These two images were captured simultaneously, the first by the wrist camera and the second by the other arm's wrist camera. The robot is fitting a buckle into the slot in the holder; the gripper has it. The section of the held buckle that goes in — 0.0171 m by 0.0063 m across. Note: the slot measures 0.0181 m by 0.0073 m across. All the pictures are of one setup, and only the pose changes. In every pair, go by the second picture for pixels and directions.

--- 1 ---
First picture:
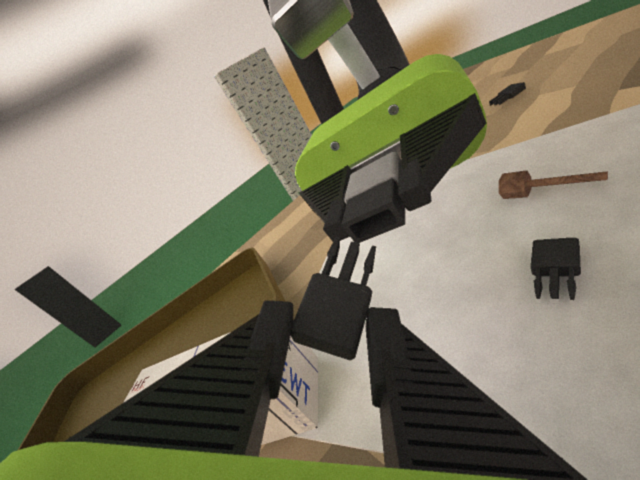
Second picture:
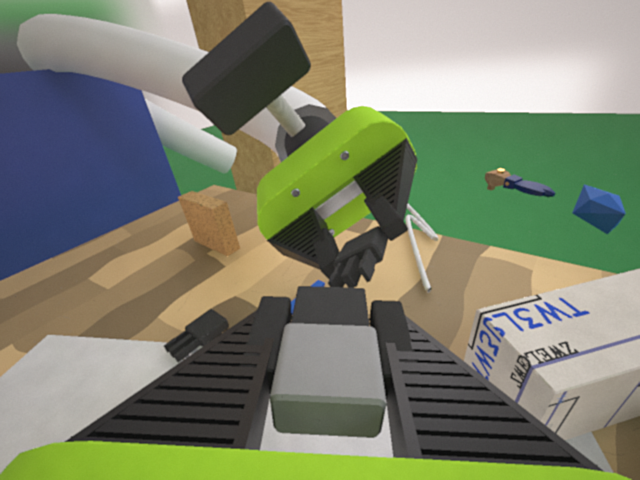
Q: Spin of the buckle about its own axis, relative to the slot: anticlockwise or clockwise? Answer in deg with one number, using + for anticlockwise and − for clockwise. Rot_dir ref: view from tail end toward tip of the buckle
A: -36.2
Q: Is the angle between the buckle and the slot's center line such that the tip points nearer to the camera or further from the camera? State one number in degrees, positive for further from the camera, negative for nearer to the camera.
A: -6.8
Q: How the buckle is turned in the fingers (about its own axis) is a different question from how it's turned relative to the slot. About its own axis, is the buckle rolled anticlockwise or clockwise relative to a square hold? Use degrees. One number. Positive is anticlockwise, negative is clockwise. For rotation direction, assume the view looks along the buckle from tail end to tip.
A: 3.5
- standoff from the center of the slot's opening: 10.3 mm

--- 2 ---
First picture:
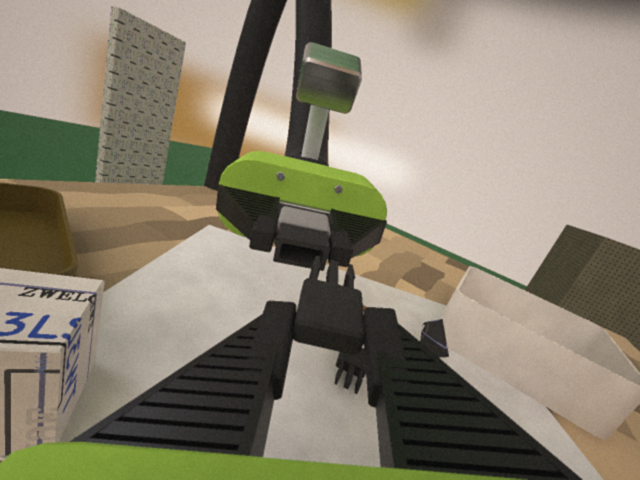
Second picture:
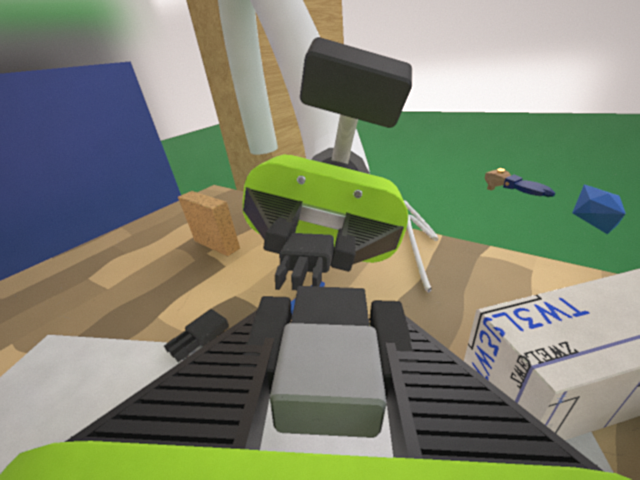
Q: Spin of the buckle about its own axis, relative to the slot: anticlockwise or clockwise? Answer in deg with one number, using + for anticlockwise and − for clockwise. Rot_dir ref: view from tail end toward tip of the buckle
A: -0.8
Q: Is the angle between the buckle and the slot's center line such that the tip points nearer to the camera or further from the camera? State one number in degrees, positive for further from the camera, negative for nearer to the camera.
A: -6.1
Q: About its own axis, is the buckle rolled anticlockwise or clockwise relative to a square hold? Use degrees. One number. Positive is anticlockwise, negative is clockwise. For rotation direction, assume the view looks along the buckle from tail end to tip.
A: -12.2
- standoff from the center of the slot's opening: 7.4 mm
